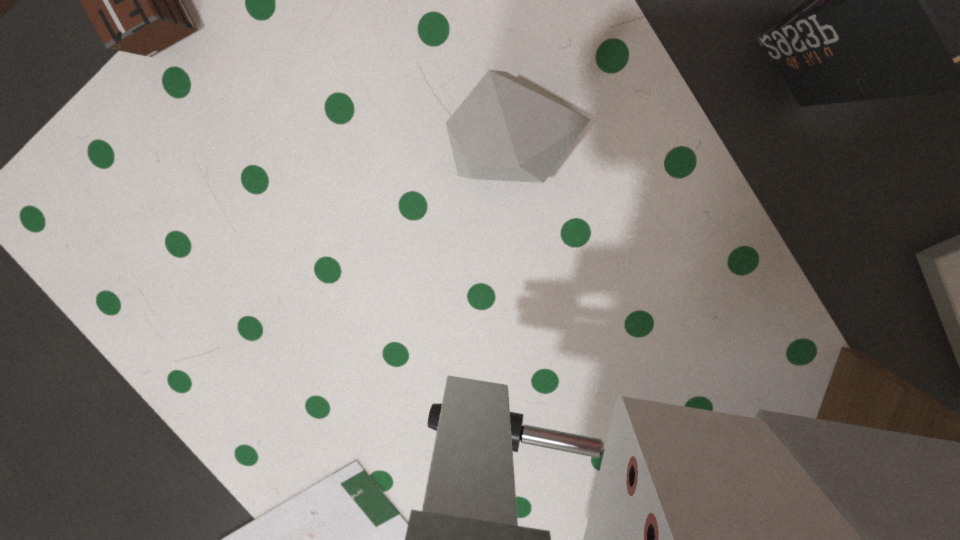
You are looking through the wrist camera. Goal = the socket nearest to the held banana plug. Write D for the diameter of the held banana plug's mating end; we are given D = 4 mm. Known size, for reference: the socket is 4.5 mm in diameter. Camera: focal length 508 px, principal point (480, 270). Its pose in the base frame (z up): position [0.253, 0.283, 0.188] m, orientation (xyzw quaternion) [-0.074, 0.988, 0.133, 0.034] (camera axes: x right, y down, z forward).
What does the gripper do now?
Swing the held banana plug's tail end 6.5 degrees towards the camera, pivoting on its leading end. Move the held banana plug 4.4 mm down in the image and 3.1 mm away from the camera. Then slide it straight in.
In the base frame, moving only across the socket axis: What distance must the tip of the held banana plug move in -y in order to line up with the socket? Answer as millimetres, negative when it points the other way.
-5.4
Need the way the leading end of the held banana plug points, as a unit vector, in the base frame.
[-0.99, -0.04, 0.11]
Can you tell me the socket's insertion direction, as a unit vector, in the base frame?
[-1.00, 0.00, 0.00]
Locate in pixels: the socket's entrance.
(632, 475)
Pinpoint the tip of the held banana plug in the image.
(602, 449)
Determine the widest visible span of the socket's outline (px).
22 px
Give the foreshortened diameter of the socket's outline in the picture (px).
6 px
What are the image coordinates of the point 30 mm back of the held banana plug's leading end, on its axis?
(468, 422)
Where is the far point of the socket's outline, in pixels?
(629, 475)
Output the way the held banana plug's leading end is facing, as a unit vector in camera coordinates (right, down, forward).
[0.98, 0.14, -0.16]
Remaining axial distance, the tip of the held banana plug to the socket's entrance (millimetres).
7.7 mm
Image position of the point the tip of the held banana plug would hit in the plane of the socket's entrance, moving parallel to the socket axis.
(637, 455)
